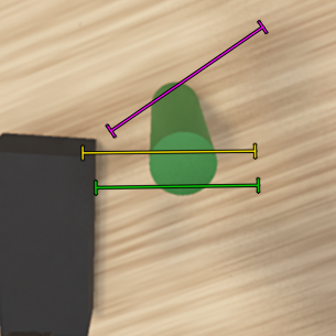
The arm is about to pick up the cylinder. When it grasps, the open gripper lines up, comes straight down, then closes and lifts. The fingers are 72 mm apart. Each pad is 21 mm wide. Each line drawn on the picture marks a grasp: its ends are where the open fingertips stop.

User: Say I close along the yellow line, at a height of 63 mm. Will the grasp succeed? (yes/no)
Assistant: yes
